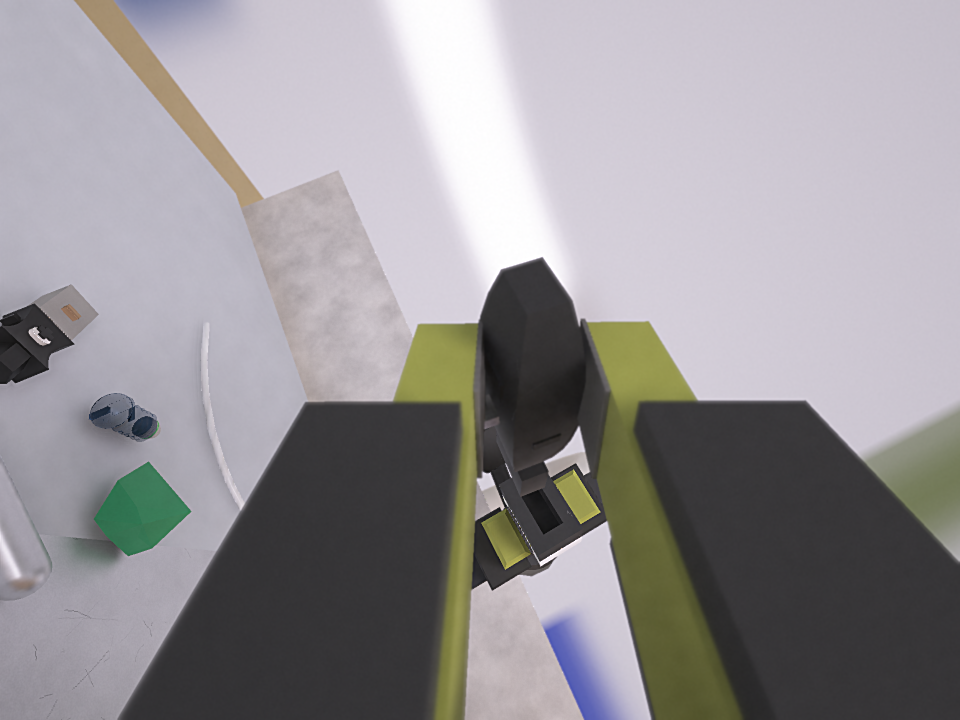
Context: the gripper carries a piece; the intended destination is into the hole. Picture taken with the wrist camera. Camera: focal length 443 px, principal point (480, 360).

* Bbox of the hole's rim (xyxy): [516, 478, 563, 534]
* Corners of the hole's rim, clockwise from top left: (516, 489), (535, 478), (563, 522), (543, 534)
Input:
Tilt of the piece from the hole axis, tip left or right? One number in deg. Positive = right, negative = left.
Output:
-6
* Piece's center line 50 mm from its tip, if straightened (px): (505, 391)
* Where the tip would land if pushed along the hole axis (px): (527, 504)
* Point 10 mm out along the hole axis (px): (538, 498)
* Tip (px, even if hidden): (519, 464)
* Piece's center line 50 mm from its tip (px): (526, 390)
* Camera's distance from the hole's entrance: 20.0 cm
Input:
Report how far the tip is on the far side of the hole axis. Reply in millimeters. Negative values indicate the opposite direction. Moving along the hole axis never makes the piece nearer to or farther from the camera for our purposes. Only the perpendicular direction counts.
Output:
1.2
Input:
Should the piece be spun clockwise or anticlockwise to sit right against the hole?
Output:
anticlockwise
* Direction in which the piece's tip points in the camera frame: [0.04, 0.57, 0.82]
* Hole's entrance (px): (539, 505)
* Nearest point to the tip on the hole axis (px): (534, 466)
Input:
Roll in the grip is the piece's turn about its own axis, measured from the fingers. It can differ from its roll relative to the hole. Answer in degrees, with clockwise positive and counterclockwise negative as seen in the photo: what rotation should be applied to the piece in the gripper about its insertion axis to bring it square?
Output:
+22°
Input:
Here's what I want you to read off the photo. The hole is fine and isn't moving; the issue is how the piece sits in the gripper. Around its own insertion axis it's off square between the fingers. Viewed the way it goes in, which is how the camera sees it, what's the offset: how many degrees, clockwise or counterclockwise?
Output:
22 degrees counterclockwise
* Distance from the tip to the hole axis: 5.1 mm
